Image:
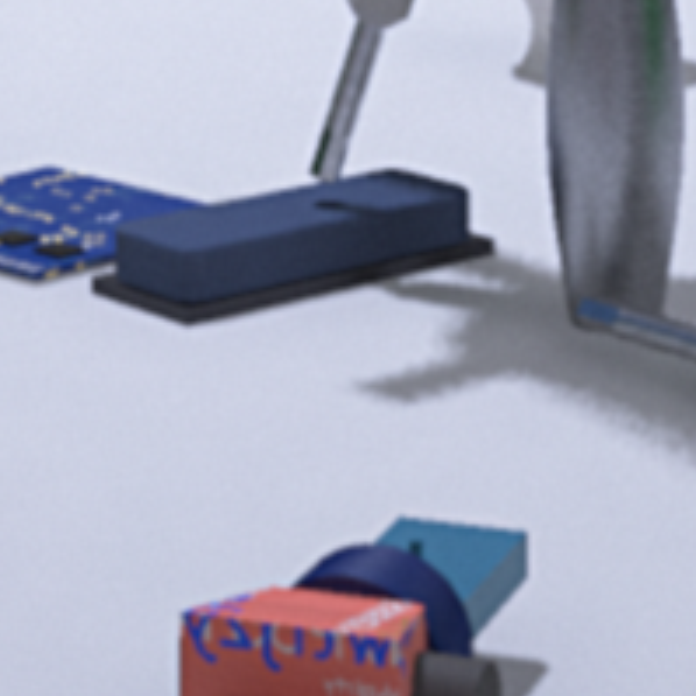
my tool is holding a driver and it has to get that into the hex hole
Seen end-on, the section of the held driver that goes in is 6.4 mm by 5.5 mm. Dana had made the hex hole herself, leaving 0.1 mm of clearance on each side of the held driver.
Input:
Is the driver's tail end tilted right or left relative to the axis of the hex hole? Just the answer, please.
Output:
Right
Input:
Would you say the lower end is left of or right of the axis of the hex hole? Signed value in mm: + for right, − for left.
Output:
-1
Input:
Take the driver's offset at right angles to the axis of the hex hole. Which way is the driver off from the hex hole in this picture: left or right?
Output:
left
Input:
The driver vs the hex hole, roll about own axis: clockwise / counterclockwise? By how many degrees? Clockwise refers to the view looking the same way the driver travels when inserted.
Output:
Hard to tell from this view: somewhere between 23° clockwise and 28° counterclockwise. I'd look again from closer, or from another side.
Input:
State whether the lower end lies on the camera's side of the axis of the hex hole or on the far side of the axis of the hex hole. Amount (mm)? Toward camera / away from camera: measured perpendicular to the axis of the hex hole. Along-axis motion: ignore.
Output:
Unclear from this view: somewhere between 7 mm to the camera's side and 6 mm to the far side. A closer look or another angle would help.
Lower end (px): (323, 178)
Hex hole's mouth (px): (329, 204)
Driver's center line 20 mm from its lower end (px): (353, 83)
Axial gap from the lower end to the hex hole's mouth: 5 mm
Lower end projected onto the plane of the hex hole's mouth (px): (323, 203)
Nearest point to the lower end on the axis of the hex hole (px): (329, 178)
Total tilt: 18°
